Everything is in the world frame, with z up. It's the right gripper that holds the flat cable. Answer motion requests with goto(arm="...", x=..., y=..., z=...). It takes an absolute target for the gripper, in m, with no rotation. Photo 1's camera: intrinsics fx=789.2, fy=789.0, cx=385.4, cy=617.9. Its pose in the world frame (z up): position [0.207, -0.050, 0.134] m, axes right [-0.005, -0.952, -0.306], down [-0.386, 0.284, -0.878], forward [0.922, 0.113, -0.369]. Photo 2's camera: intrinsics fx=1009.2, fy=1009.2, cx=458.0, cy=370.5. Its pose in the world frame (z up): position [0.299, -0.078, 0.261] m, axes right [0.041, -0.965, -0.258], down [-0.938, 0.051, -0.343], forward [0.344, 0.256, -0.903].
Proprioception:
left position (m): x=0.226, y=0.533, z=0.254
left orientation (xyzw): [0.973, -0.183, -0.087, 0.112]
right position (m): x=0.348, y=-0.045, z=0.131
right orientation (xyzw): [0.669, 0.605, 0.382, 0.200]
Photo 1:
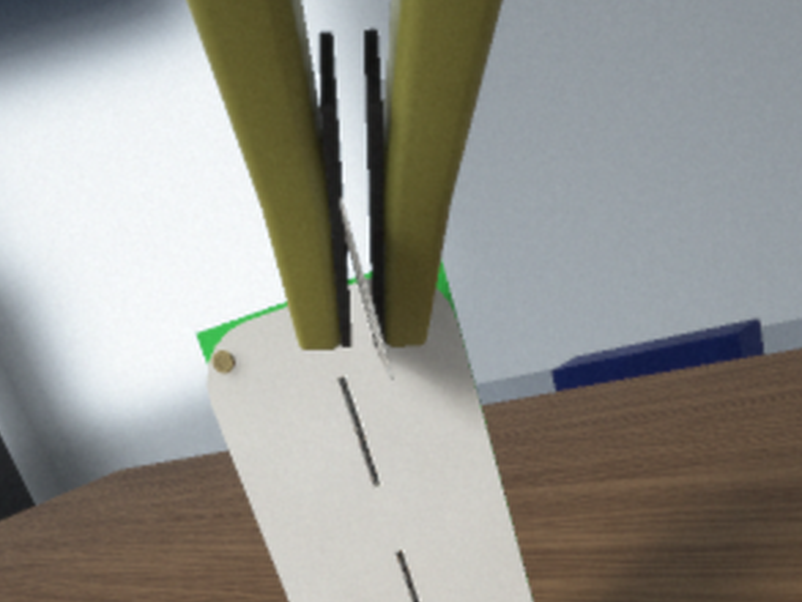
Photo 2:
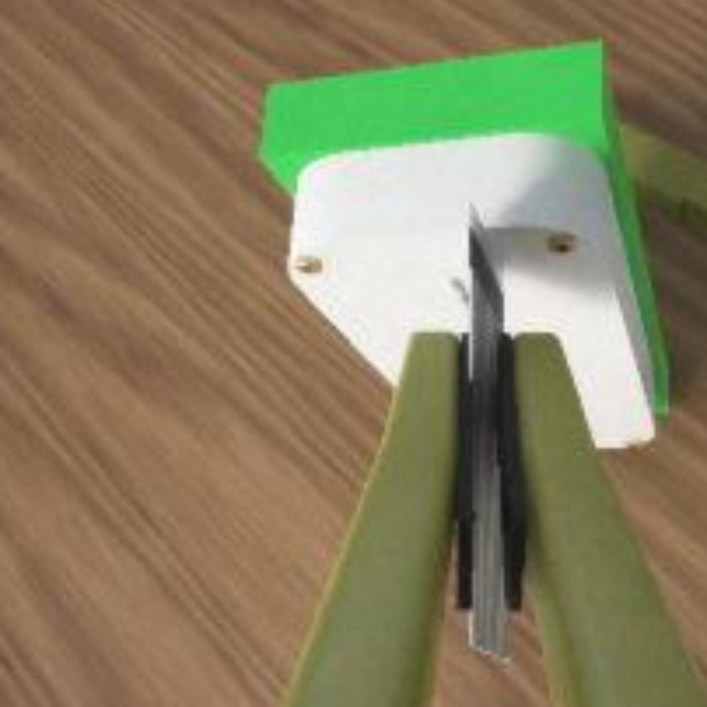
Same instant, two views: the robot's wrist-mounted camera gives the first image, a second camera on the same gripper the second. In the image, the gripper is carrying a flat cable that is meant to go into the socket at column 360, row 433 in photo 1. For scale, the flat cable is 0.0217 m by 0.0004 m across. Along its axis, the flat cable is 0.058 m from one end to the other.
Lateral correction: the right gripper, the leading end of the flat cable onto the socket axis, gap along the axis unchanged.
goto(arm="right", x=0.348, y=-0.037, z=0.107)
